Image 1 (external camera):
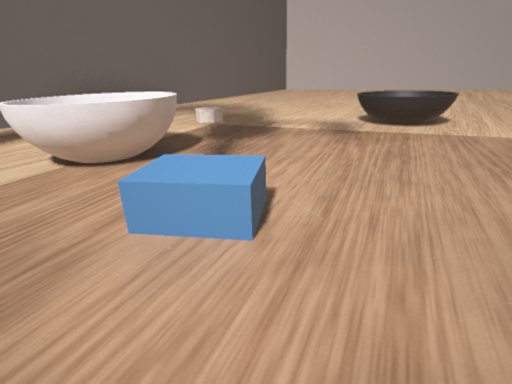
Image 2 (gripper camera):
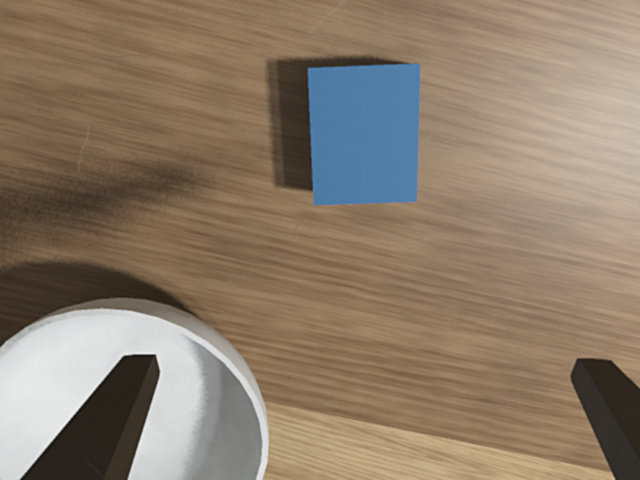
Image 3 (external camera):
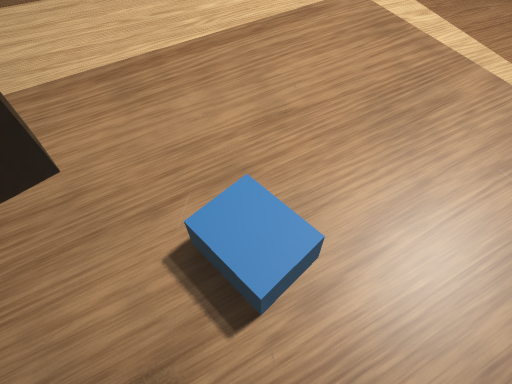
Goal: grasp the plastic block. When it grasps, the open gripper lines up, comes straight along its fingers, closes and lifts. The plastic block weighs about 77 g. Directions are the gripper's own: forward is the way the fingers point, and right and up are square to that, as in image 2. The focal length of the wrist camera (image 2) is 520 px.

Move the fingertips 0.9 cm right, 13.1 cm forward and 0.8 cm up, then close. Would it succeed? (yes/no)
no

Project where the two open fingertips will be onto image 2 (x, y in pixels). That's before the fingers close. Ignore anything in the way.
[254, 126] and [481, 127]
